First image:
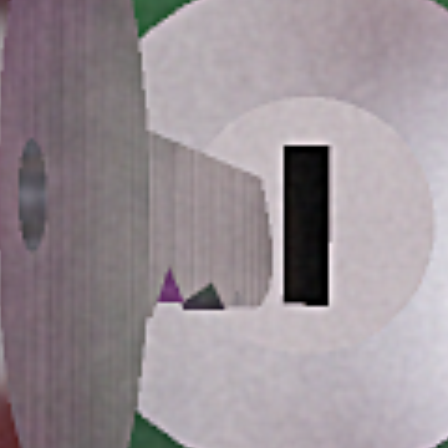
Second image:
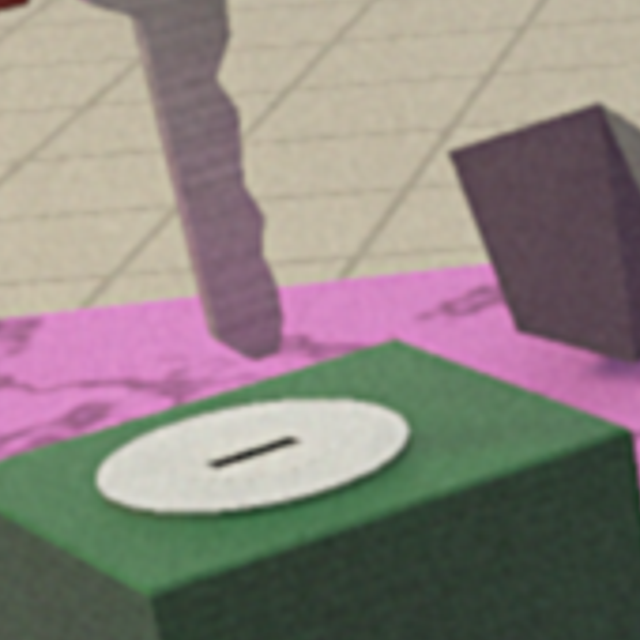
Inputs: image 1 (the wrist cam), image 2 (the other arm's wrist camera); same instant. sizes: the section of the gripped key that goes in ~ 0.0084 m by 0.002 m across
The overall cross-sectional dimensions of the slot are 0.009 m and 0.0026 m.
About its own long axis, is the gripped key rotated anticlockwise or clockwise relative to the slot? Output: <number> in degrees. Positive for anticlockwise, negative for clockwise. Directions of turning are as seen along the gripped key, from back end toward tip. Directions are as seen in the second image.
1
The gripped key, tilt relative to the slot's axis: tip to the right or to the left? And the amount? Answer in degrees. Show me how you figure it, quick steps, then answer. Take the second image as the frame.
Tip at (262, 355)
30 mm back along its center line: (186, 35)
If it were straight, that would be at (193, 32)
The difference has a component of 7.8 px to the left
At about 11.72 px/mm, that's 7.8 / 11.72 = 0.7 mm
Its back end leans asin(0.7 / 30) = 1° that way, so its tip points to the right
So: Right, 1°
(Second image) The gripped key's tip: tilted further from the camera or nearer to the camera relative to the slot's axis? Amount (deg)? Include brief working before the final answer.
Tip at (262, 355)
30 mm back along its center line: (186, 35)
If it were straight, that would be at (193, 32)
The difference has a component of 2.0 px nearer to the camera
At about 2.33 px/mm, that's 2.0 / 2.33 = 0.9 mm
Its back end leans asin(0.9 / 30) = 2° that way, so its tip points further from the camera
So: Further, 2°
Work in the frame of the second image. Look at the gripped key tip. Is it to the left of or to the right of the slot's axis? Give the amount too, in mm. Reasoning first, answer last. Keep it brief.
Tip at (262, 355), slot at (253, 453)
Gap along the axis ≈ 9.3 mm
Pushed straight in, it lands at (282, 449)
Its miss has a component of 28.7 px to the right
Scale that way ≈ 10.98 px/mm
Offset = 28.7 / 10.98 = 2.6 mm
So: Right, 2.6 mm
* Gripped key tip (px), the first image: (252, 261)
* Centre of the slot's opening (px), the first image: (306, 225)
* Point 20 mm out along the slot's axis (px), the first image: (248, 214)
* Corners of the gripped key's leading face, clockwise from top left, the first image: (233, 237), (271, 237), (271, 285), (233, 285)
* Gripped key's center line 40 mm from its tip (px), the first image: (68, 215)
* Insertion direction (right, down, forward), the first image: [0.23, 0.00, 0.97]
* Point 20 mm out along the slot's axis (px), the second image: (209, 247)
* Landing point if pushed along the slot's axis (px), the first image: (279, 263)
